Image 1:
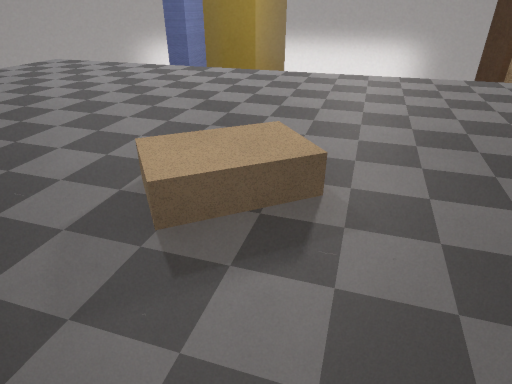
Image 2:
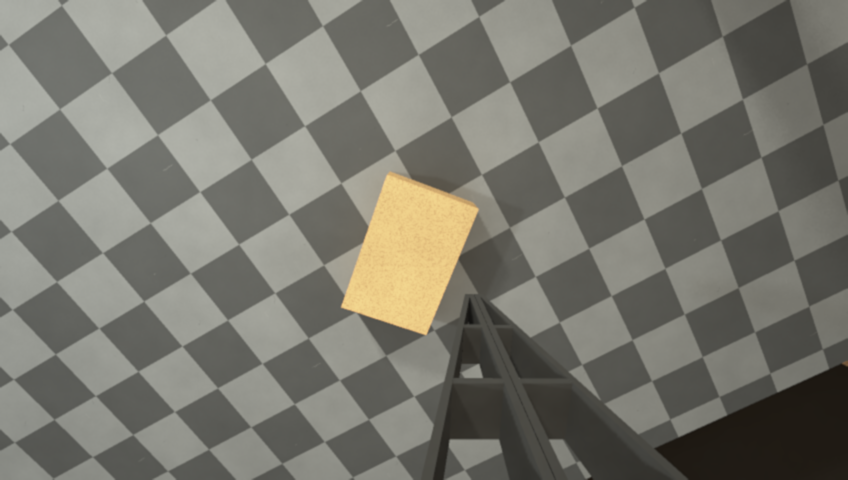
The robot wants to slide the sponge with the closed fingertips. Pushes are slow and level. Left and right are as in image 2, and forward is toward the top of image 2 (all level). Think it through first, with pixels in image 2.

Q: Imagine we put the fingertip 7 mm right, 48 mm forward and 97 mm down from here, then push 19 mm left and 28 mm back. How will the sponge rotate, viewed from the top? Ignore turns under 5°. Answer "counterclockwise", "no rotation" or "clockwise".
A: Center of mass: (408, 253)
Path: (463, 171) to (433, 215)
The line of the push goes through the center of mass.
That leaves almost no lever to turn it.
Answer: no rotation
